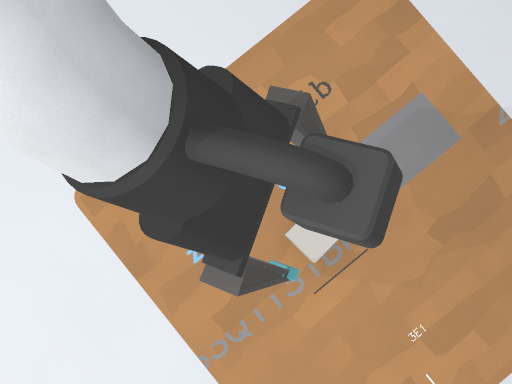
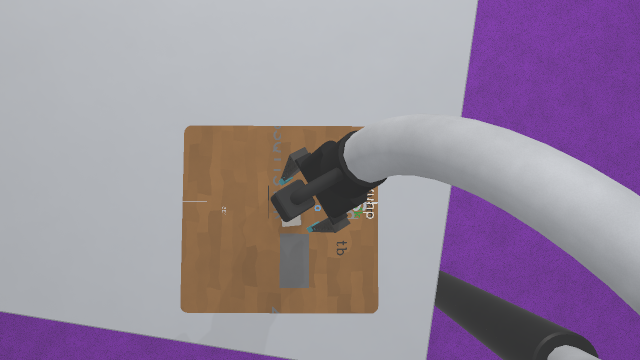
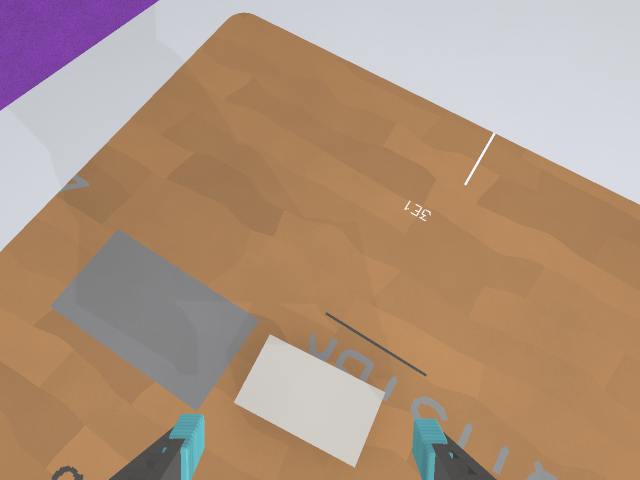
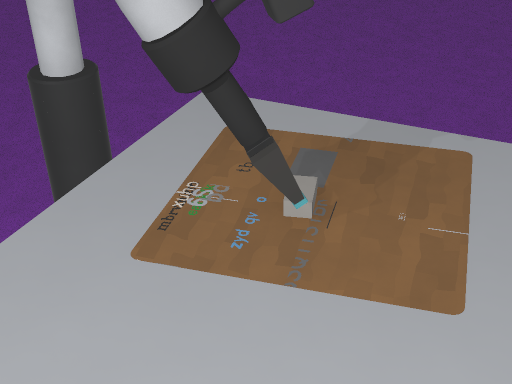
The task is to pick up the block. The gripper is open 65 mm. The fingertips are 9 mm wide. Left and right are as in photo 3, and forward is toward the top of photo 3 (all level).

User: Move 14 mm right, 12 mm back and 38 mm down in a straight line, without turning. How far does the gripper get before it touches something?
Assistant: About 25 mm
